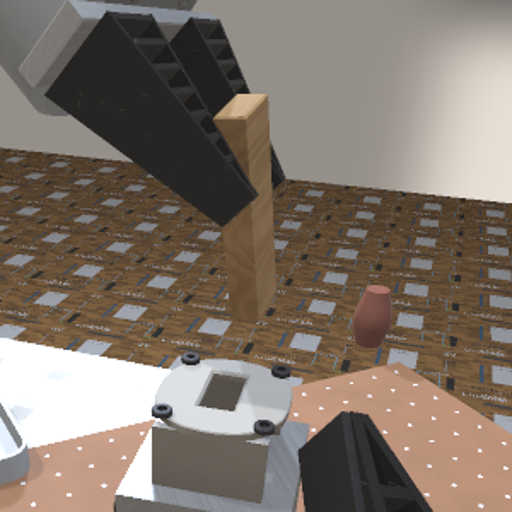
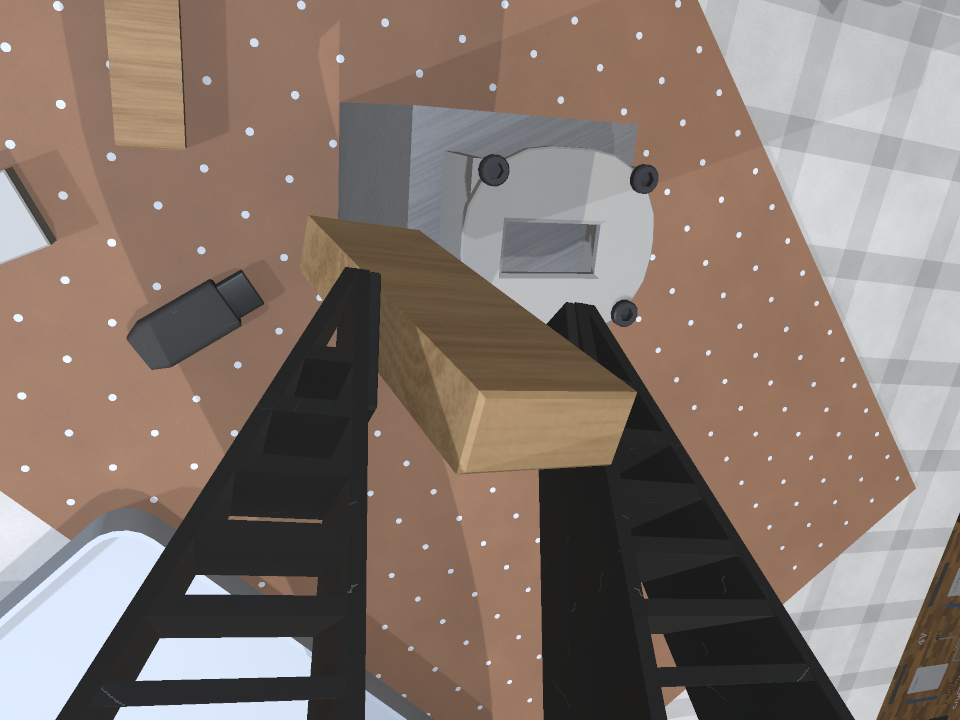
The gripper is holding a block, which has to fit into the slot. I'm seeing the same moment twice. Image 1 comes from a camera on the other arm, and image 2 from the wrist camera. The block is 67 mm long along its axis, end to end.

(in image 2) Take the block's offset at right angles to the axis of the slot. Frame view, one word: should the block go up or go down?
down
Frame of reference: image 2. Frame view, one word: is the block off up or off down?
up
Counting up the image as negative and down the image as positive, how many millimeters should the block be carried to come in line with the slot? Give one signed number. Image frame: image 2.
+5.0 mm
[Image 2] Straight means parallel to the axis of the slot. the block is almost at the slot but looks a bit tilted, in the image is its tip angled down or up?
its tip is angled up.
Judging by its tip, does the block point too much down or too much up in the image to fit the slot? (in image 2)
up
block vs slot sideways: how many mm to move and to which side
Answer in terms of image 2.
43.7 mm, right
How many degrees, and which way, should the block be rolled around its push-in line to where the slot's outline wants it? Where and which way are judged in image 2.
8° counterclockwise.
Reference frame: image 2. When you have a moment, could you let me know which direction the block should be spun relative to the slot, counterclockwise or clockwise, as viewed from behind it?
Counterclockwise
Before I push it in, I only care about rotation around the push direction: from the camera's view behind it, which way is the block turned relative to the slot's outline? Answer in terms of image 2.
Clockwise
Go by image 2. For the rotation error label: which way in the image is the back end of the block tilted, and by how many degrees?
Right, 8°
